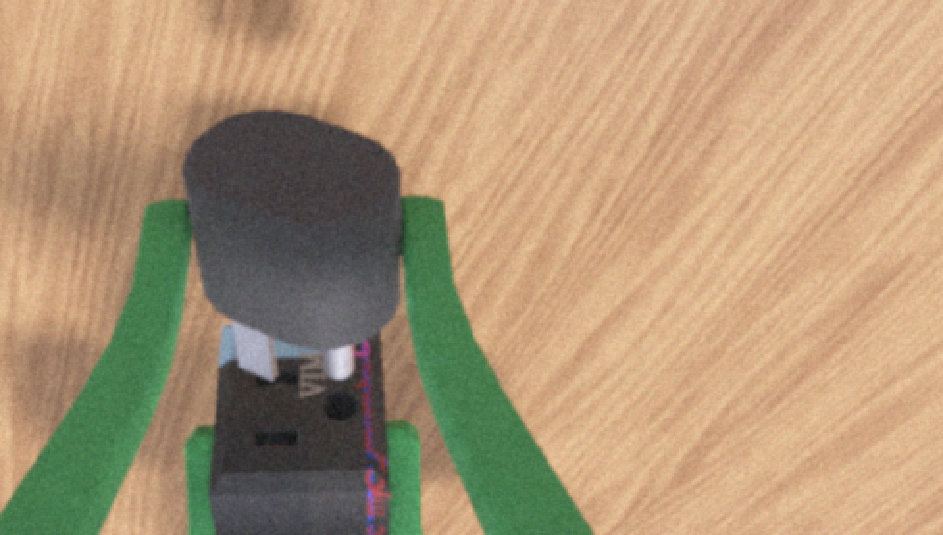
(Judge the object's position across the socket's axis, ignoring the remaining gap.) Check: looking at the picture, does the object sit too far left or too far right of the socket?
Too far right
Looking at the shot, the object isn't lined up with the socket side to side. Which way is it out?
Right
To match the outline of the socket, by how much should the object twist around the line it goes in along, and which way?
Anticlockwise, 30.2°.
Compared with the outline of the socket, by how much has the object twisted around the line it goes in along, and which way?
Clockwise, 30.2°.
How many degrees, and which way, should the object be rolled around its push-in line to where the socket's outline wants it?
30.2° counterclockwise.
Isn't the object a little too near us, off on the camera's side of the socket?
Yes
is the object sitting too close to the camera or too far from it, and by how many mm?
too close to the camera, 2.7 mm
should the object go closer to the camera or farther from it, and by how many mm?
farther from the camera, 2.7 mm
